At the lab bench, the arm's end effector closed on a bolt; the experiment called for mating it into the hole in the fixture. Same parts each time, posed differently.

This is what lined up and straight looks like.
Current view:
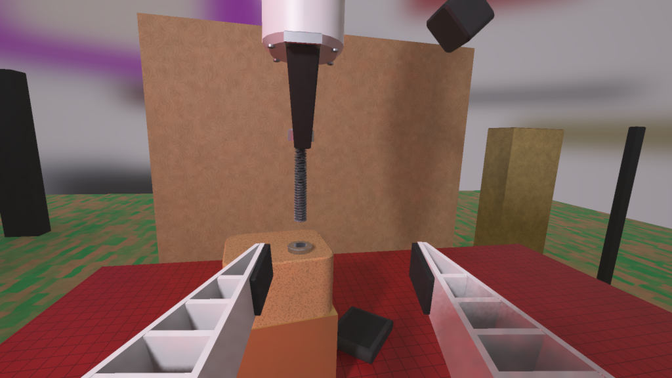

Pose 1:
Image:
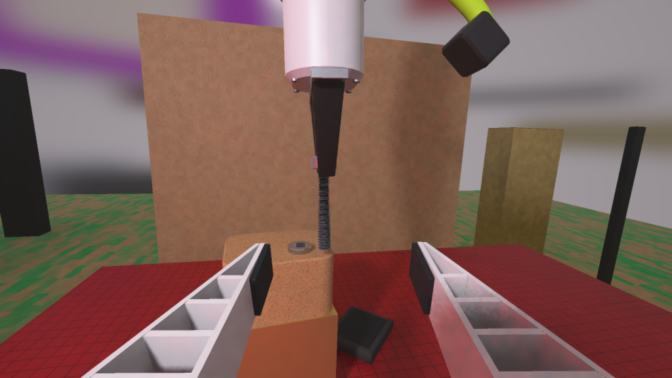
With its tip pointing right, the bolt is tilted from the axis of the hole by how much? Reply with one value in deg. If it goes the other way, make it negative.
1
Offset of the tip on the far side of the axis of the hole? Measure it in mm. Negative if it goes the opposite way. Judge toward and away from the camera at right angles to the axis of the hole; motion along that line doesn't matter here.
-14

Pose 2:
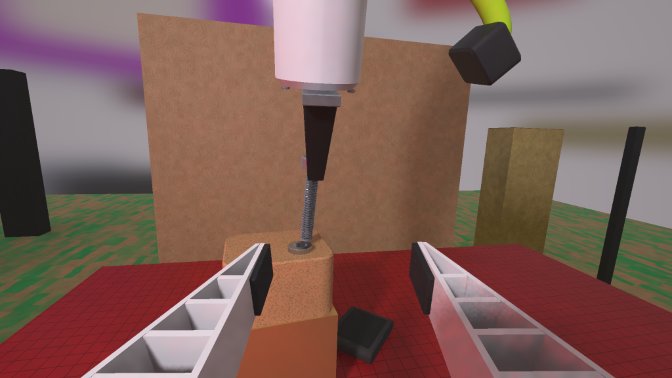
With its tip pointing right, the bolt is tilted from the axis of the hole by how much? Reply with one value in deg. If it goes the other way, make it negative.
-5
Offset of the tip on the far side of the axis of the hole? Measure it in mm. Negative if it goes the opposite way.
11

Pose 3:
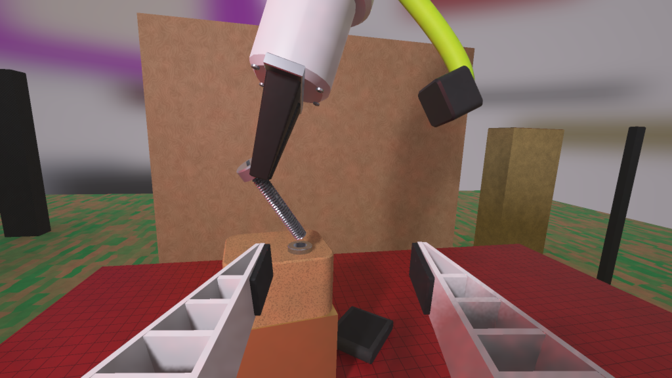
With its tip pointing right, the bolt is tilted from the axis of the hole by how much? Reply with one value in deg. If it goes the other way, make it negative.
31
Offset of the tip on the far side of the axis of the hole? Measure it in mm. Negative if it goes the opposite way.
-3
